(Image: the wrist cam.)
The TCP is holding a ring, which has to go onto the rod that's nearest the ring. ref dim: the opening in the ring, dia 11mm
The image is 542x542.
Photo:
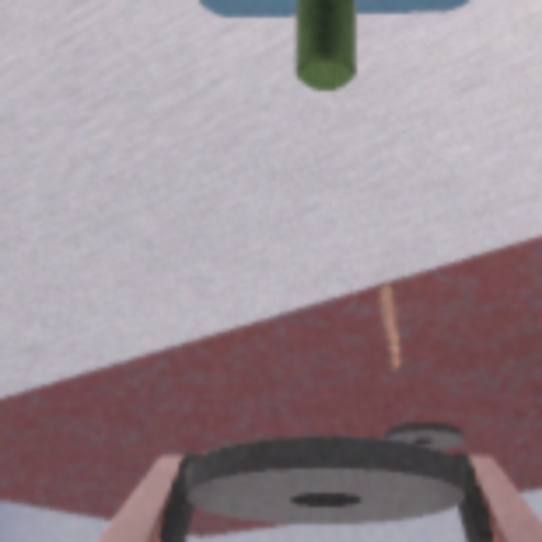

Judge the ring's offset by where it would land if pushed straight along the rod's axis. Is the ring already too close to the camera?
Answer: Yes
